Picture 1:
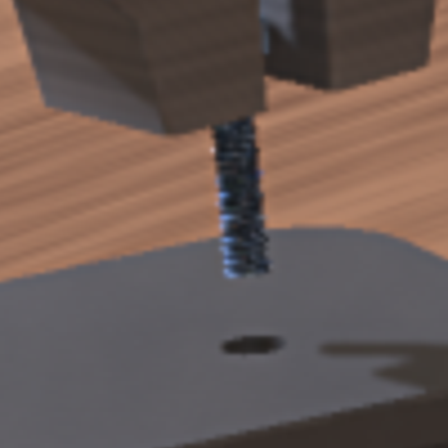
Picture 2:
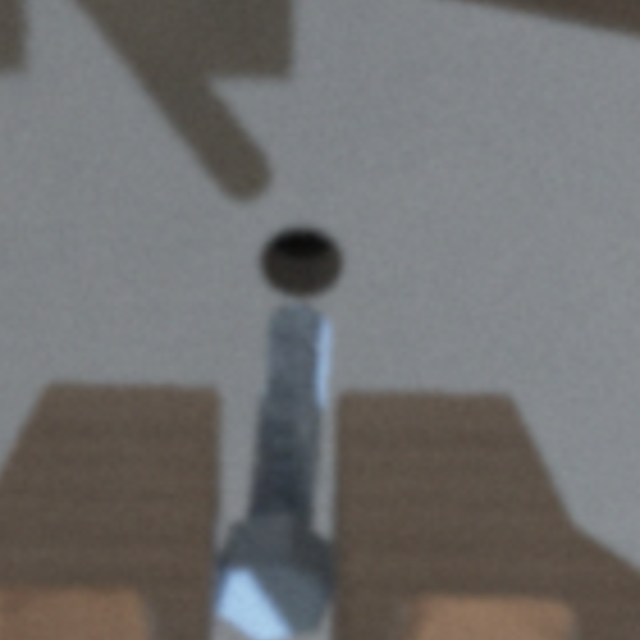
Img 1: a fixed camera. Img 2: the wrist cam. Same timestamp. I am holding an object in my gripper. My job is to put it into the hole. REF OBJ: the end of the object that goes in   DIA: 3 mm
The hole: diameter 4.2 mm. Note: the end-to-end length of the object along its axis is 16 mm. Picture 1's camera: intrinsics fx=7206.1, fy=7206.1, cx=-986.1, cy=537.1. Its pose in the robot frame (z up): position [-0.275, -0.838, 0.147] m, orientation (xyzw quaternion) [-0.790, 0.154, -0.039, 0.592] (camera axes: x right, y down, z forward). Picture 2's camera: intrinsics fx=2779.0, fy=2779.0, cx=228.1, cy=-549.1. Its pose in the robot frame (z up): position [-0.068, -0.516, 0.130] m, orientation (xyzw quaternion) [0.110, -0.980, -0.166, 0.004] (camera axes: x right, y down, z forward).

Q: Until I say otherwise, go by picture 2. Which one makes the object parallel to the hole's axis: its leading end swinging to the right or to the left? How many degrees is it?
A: 4° left

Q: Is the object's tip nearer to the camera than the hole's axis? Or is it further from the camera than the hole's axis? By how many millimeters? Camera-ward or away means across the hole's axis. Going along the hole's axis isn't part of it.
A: 0 mm

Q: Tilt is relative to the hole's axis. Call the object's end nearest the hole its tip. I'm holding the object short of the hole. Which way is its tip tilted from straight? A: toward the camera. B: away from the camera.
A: A

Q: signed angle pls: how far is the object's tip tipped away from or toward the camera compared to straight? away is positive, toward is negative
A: -7°
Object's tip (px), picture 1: (248, 273)
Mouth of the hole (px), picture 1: (254, 345)
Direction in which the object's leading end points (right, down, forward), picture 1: [0.13, 0.98, 0.16]
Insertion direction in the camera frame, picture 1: [0.12, 0.95, 0.30]
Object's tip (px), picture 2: (299, 324)
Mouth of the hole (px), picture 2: (301, 262)
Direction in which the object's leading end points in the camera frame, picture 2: [0.09, -0.44, 0.89]
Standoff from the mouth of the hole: 5 mm
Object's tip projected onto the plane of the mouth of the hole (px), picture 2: (299, 265)
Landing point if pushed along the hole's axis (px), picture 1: (253, 344)
